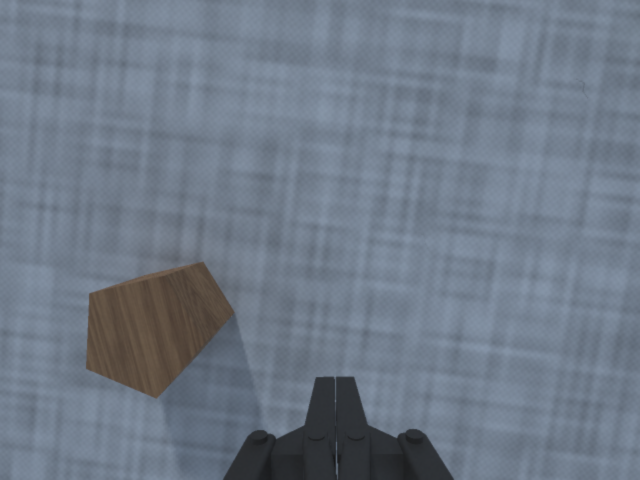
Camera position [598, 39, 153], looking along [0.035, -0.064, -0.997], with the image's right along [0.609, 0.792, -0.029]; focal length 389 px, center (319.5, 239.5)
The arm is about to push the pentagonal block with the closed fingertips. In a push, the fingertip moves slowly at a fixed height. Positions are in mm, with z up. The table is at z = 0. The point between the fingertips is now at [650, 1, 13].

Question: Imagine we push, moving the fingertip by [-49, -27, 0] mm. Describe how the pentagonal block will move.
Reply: It slides along with almost no turn.

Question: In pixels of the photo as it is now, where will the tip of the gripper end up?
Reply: [199, 328]

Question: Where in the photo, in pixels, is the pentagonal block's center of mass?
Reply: [165, 320]

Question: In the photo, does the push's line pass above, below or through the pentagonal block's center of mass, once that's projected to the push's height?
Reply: Through it

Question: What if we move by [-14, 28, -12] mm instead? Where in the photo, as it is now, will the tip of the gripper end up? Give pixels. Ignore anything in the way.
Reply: [370, 305]
